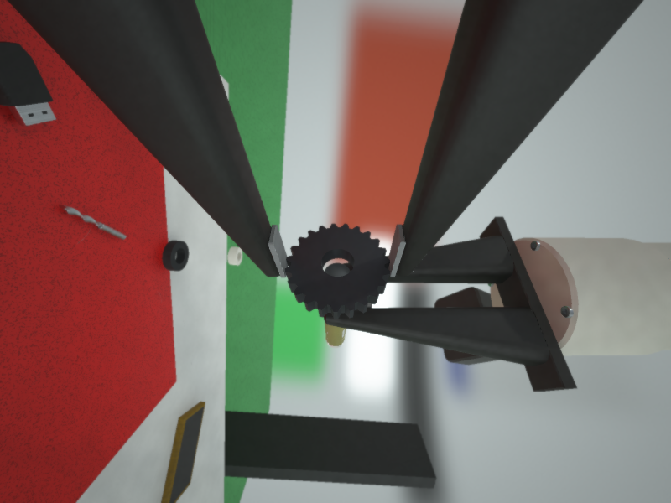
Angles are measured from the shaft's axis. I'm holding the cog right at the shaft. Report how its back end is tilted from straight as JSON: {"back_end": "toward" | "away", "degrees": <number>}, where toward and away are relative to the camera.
{"back_end": "away", "degrees": 4}
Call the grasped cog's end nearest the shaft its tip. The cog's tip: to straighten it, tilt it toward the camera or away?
Away, by 4°.
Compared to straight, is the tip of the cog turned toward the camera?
Yes
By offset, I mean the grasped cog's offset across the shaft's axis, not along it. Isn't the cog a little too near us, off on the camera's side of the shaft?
No
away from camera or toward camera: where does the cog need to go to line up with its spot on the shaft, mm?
toward camera, 0.8 mm
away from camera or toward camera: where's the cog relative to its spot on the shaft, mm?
away from camera, 0.8 mm
